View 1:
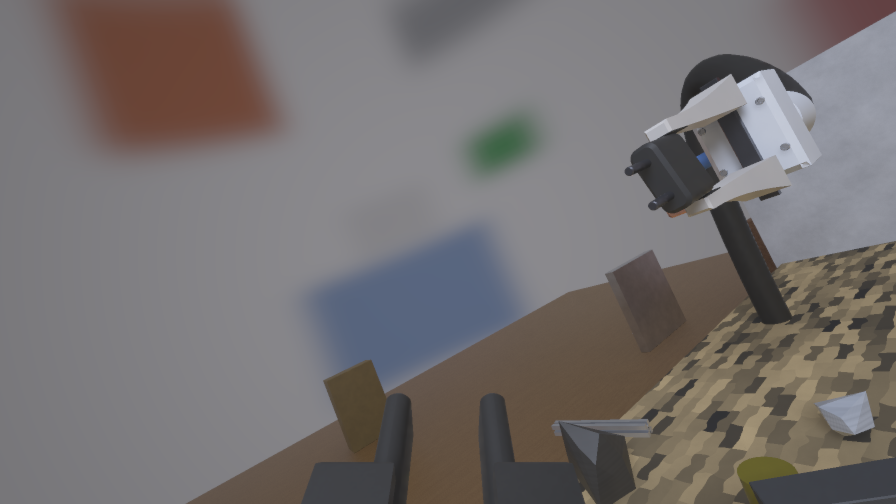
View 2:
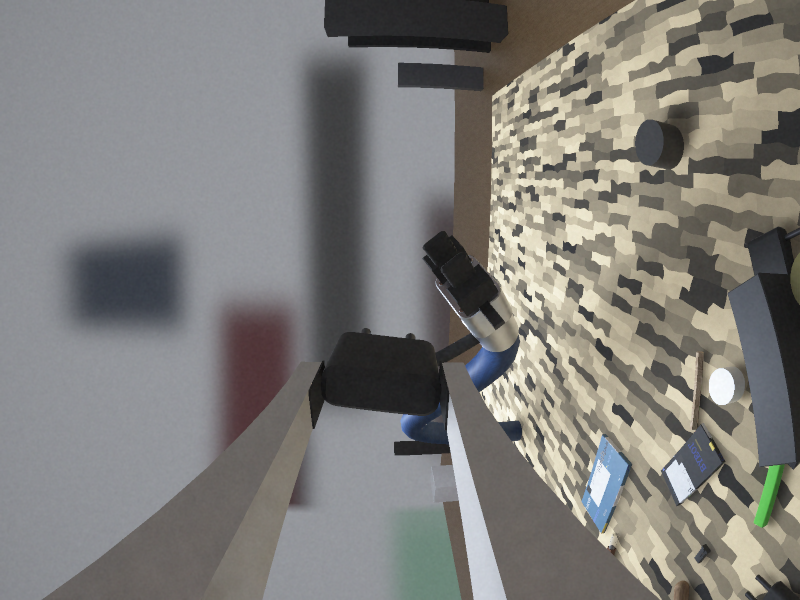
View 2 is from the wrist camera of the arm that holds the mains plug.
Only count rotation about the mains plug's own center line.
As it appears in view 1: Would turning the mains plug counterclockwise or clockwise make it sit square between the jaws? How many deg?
clockwise, 7 deg
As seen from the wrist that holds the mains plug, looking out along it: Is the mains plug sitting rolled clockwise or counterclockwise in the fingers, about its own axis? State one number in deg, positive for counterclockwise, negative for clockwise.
-7
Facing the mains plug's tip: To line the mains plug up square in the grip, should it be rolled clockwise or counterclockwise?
clockwise
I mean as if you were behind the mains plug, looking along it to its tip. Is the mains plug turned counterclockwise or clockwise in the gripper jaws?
clockwise
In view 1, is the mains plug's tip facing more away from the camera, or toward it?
toward
